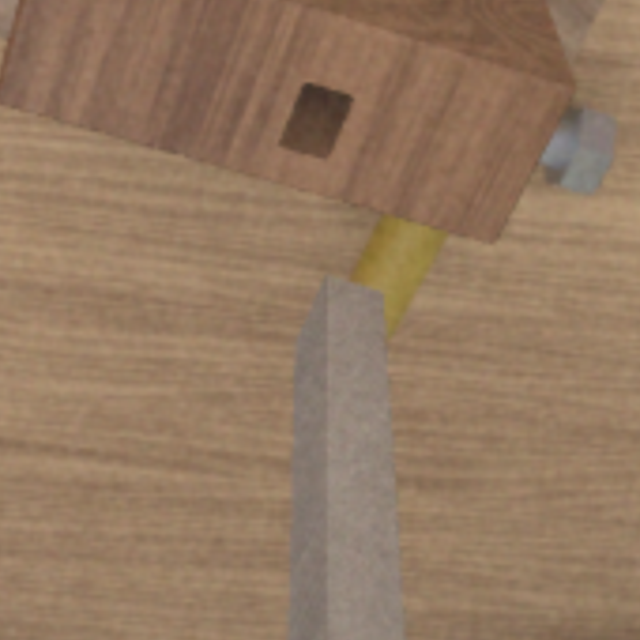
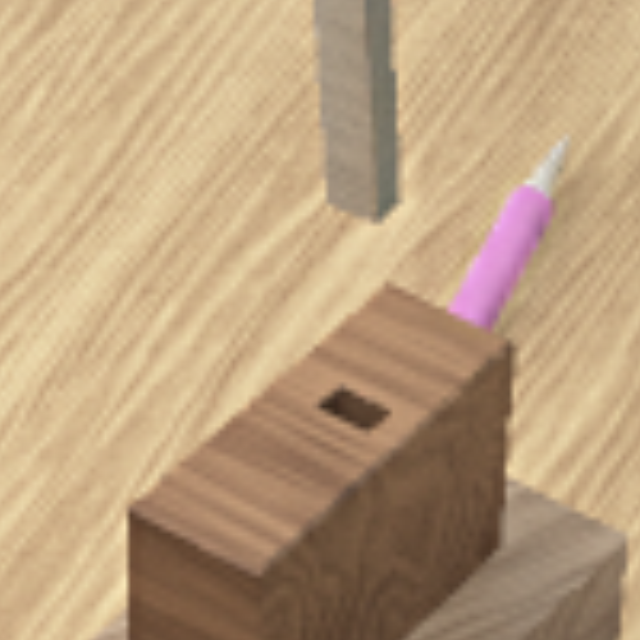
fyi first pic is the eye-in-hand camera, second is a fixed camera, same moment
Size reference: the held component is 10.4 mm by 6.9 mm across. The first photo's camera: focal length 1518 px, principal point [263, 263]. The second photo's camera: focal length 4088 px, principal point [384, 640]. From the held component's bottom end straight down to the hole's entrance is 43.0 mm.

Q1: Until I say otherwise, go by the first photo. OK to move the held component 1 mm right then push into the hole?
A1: Not yet. That move goes the wrong way. Tilt the held component's rear end 4° farther from the camera, pivoting on its leading end. Move the held component 1 mm left. Then slide it straight in.
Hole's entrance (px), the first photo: [316, 123]
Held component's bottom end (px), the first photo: [338, 319]
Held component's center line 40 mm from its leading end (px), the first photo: [343, 571]
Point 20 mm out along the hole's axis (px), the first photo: [321, 205]
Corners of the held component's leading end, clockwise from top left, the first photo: [325, 274], [384, 292], [351, 363], [293, 346]
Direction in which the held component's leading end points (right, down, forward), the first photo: [0.03, -0.53, 0.85]
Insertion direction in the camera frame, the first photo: [-0.01, -0.59, 0.81]
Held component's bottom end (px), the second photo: [364, 202]
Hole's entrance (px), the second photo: [354, 408]
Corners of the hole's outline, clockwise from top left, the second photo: [316, 407], [341, 384], [393, 410], [368, 432]
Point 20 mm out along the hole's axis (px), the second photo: [358, 316]
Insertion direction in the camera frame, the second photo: [-0.03, 0.72, 0.70]
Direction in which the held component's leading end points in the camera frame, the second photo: [0.04, 0.71, 0.71]
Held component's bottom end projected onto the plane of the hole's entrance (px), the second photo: [356, 404]
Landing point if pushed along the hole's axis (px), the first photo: [324, 122]
